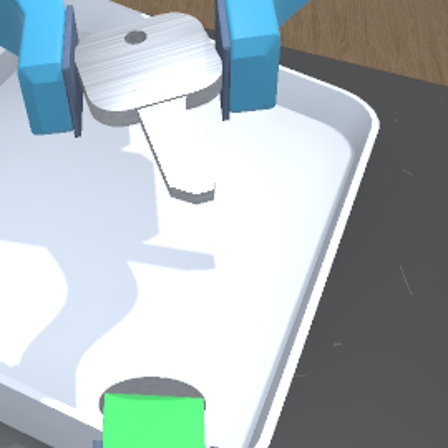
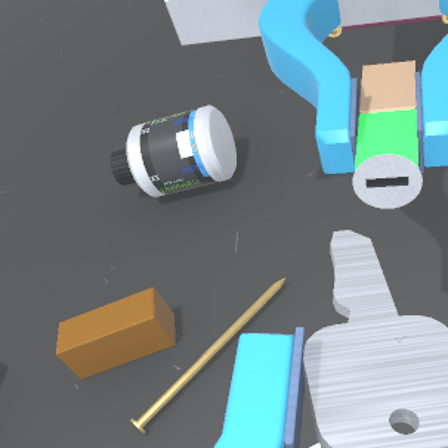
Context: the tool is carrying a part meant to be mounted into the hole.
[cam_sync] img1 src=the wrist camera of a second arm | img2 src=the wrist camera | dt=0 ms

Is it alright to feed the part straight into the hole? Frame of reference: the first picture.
No. Swing the part's back end 15.4° right, pivoting on its tip. Roll it 8.7° counterclockwise, as seen from its back end. Move the part 8 mm left and 11 mm away from the camera. Then guide it straight in.
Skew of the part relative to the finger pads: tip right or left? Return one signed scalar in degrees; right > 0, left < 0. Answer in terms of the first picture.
13.9
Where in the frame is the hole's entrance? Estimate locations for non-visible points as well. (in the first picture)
(151, 406)
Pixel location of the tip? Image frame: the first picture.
(205, 197)
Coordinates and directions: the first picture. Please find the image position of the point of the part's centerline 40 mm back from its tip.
(136, 45)
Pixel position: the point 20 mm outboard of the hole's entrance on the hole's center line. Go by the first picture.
(152, 296)
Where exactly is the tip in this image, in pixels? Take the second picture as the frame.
(341, 235)
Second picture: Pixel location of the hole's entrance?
(387, 182)
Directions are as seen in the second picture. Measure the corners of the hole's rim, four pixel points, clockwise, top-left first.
(365, 179), (408, 176), (409, 185), (366, 188)
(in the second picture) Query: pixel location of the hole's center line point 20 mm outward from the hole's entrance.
(385, 245)
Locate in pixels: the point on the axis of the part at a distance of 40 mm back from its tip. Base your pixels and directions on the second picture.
(403, 428)
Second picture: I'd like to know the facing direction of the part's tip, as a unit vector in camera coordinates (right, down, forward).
[-0.15, -0.68, 0.72]
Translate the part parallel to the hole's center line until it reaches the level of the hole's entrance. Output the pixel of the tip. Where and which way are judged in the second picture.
(349, 139)
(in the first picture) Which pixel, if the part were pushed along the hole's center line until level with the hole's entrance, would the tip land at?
(213, 360)
